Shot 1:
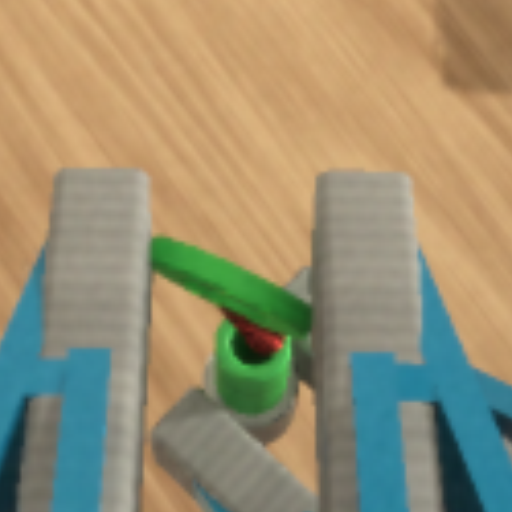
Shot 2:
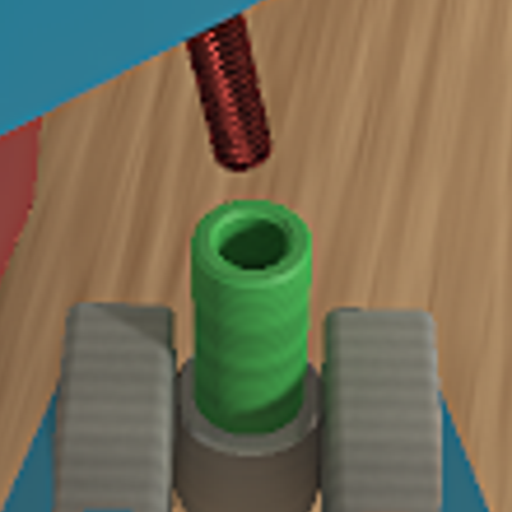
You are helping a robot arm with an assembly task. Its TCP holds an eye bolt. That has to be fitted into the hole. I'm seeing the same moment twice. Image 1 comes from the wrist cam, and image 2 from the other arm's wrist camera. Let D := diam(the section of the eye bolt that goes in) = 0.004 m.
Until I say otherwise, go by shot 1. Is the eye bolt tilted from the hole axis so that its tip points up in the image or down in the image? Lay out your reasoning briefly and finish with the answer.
Tip at (267, 335)
30 mm back along its center line: (225, 283)
If it were straight, that would be at (275, 243)
The difference has a component of 37.3 px down in the image
At about 11.16 px/mm, that's 37.3 / 11.16 = 3.3 mm
Its tail end leans asin(3.3 / 30) = 6° that way, so its tip points up in the image
Answer: Up

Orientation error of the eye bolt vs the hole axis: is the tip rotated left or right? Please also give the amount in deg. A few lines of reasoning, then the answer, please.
Tip at (267, 335)
30 mm back along its center line: (225, 283)
If it were straight, that would be at (275, 243)
The difference has a component of 50.2 px left
At about 11.55 px/mm, that's 50.2 / 11.55 = 4.3 mm
Its tail end leans asin(4.3 / 30) = 8° that way, so its tip points right
Answer: 8 deg right

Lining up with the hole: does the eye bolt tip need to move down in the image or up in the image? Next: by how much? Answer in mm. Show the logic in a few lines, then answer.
Tip at (267, 335), hole at (253, 342)
Gap along the axis ≈ 10.7 mm
Pushed straight in, it lands at (265, 361)
Its miss has a component of 19.6 px down in the image
Scale that way ≈ 9.08 px/mm
Offset = 19.6 / 9.08 = 2.2 mm
Answer: 2.2 mm up

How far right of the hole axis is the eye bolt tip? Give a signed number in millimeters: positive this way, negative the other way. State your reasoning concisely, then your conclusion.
Tip at (267, 335), hole at (253, 342)
Gap along the axis ≈ 10.7 mm
Pushed straight in, it lands at (265, 361)
Its miss has a component of 11.8 px right
Scale that way ≈ 9.17 px/mm
Offset = 11.8 / 9.17 = 1.3 mm
Answer: 1.3
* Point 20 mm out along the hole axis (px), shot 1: (255, 289)
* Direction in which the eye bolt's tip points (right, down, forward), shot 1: [0.17, 0.34, 0.92]
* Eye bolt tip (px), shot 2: (243, 152)
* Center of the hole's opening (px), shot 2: (252, 238)
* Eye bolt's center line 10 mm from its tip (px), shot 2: (216, 34)
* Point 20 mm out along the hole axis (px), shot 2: (256, 19)
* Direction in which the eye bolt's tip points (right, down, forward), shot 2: [0.19, 0.76, 0.62]
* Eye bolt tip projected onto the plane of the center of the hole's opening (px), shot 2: (241, 264)
